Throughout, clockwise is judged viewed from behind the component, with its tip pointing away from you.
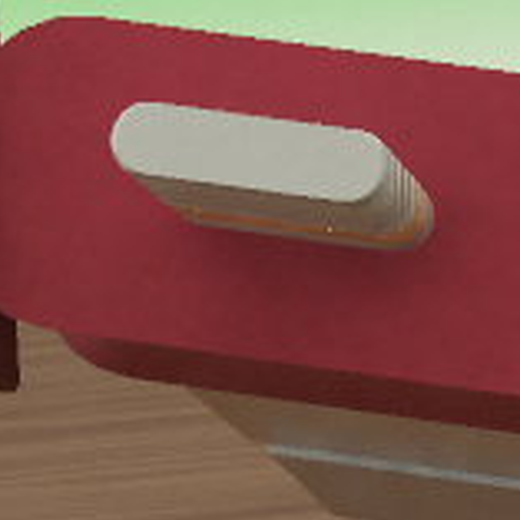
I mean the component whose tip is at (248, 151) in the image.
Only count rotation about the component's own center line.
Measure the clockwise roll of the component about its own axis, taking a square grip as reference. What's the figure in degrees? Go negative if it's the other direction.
-12.7
